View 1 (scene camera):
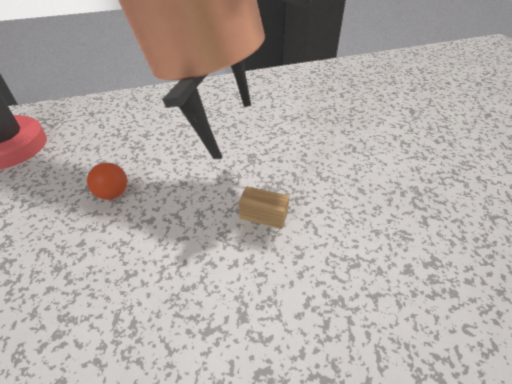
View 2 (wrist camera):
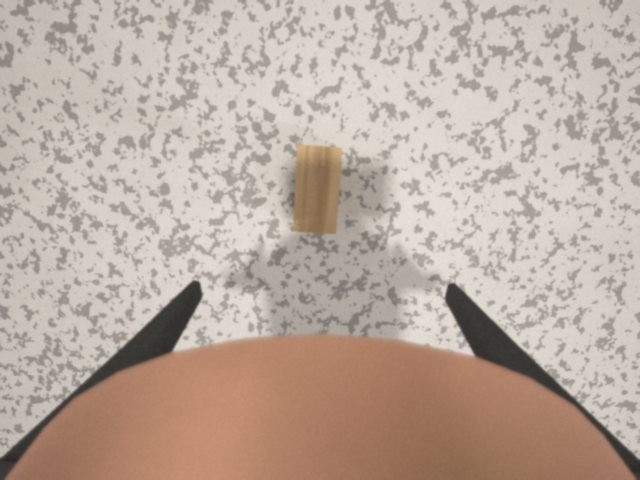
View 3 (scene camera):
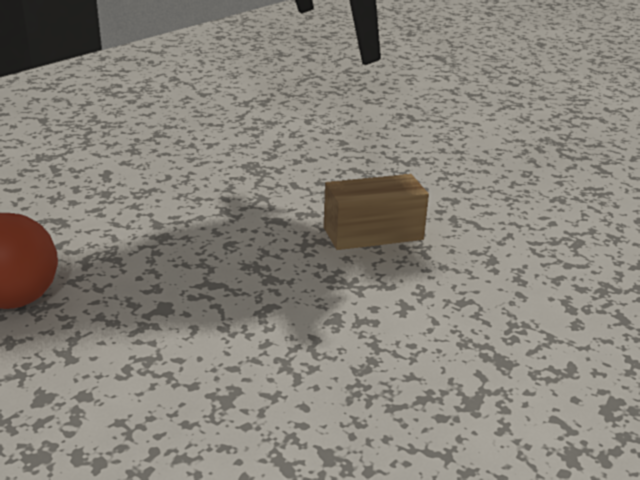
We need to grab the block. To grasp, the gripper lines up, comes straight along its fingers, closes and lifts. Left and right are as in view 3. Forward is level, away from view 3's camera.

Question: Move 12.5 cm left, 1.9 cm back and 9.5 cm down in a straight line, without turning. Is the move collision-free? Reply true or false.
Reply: false
